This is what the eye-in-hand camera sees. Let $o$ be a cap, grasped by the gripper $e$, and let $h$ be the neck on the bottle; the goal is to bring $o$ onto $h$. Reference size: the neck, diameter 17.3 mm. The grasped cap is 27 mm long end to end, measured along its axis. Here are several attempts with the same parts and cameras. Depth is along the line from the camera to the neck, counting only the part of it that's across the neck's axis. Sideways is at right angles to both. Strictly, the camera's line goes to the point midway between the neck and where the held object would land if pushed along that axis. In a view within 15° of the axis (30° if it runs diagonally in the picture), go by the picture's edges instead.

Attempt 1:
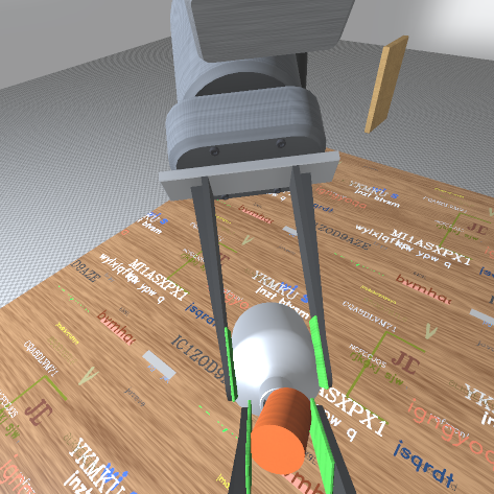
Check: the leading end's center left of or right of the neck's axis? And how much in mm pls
5 mm right
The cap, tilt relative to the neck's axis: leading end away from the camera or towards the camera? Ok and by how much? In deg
3 deg away
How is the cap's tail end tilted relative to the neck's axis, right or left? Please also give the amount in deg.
17 deg left
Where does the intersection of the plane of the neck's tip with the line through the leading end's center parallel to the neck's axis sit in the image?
x=288, y=404
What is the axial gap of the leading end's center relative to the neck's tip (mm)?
3

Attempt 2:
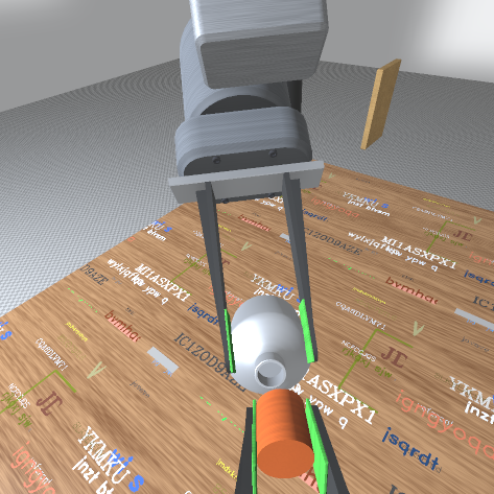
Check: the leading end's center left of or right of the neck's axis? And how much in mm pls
3 mm right
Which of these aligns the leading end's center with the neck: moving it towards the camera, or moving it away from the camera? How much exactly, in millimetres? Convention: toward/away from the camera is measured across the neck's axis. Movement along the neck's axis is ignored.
4 mm towards
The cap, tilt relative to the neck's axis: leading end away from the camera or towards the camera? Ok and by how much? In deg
12 deg towards
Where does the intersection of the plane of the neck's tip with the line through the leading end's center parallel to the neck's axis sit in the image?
x=276, y=380
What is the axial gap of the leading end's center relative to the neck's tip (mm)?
25

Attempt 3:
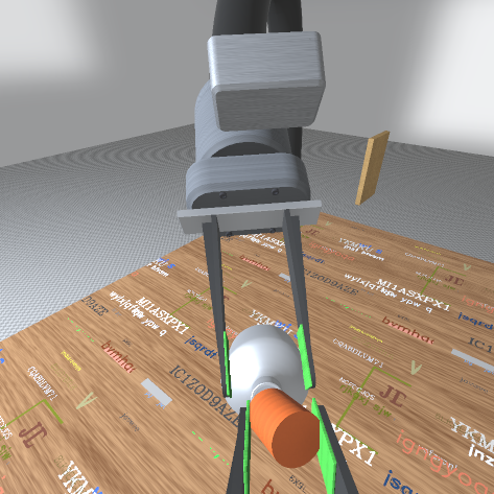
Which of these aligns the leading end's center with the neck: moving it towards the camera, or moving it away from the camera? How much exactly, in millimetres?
2 mm away
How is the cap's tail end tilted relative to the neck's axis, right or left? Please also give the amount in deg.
21 deg right
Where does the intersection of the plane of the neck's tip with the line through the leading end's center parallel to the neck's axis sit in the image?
x=267, y=393
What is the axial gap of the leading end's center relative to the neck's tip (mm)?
21

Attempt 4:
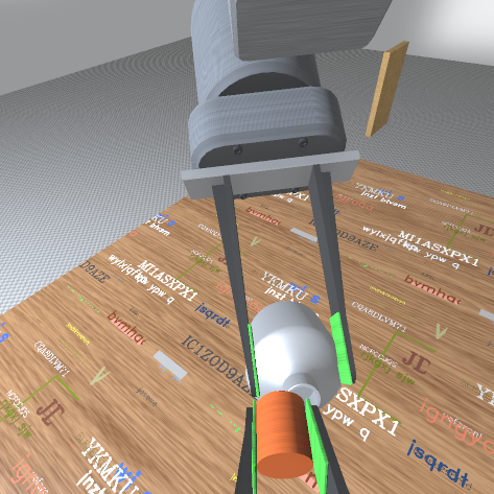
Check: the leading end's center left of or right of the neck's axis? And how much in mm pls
11 mm left
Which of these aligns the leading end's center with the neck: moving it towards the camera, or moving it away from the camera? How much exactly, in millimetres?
3 mm away
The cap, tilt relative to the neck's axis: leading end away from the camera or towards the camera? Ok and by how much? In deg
21 deg towards
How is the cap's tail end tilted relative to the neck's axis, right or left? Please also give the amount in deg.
4 deg left
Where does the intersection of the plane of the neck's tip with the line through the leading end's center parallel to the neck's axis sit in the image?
x=279, y=399
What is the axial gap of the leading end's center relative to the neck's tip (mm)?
4

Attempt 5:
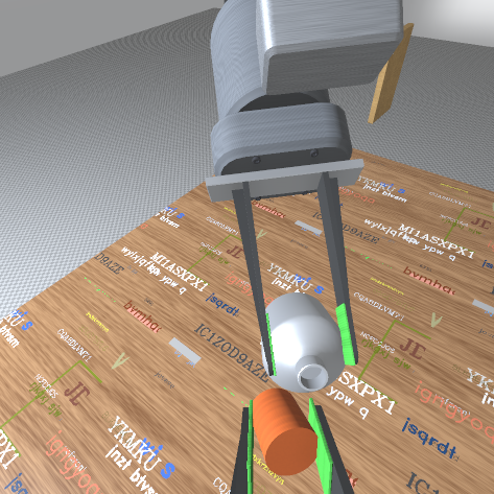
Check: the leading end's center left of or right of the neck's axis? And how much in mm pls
23 mm left
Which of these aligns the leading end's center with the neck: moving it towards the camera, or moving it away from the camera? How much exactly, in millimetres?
7 mm away
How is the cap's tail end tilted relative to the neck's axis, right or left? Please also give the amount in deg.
13 deg right
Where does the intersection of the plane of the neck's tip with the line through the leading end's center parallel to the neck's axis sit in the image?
x=269, y=375
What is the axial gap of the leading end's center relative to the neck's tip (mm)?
29

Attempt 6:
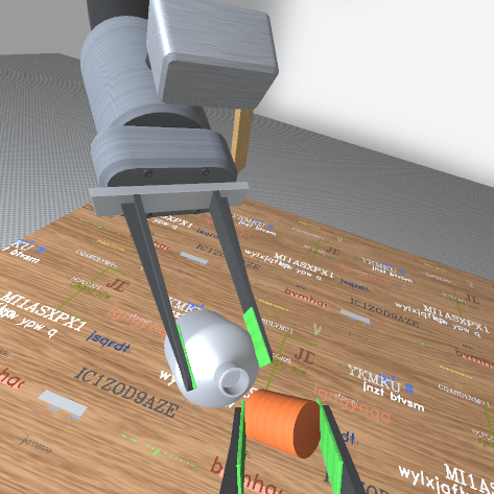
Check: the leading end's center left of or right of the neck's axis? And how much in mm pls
1 mm left
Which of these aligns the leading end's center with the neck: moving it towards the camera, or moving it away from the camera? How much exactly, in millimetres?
2 mm towards
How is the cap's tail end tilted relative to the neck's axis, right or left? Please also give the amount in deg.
24 deg right
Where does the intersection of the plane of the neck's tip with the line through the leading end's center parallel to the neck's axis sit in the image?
x=234, y=386
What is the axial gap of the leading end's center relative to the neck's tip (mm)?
31

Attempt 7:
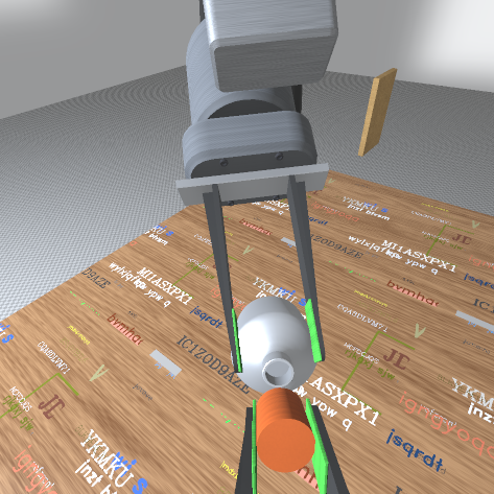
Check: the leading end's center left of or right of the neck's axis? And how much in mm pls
2 mm left
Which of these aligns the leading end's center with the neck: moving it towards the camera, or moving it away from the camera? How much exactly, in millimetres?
5 mm towards
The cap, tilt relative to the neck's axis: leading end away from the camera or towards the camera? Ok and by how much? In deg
4 deg away
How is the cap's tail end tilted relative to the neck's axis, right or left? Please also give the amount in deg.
1 deg right
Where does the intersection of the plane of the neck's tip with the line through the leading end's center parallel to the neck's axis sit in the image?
x=275, y=383
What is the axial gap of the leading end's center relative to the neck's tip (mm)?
26
